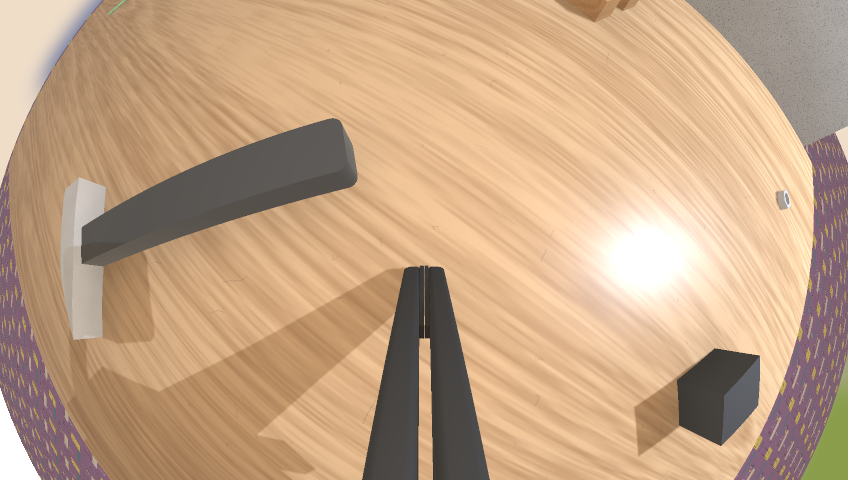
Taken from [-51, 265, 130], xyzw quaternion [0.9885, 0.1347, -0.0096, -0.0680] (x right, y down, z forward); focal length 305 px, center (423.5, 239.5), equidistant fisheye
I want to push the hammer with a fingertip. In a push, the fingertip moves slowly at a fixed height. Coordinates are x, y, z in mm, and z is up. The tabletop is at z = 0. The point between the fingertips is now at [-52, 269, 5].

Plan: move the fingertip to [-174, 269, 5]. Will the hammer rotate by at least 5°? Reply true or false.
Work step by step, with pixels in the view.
The push goes from [424, 272] to [199, 203].
In the view, it goes mostly left.
The center of mass is at [88, 242]. Projected to the push's height, it's at [97, 243].
The push's line passes above the center of mass.
Pushing left, above the center of mass, turns it counterclockwise.
Answer: true

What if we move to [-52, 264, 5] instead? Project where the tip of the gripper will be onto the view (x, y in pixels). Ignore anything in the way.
[420, 283]

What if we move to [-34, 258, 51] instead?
[480, 326]
